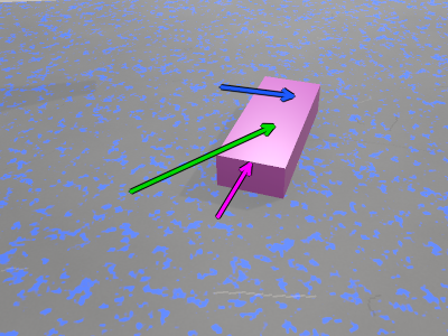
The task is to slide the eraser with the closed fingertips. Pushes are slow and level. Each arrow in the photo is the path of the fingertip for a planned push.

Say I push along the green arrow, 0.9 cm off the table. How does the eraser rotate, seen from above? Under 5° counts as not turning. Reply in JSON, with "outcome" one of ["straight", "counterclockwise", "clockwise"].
{"outcome": "counterclockwise"}
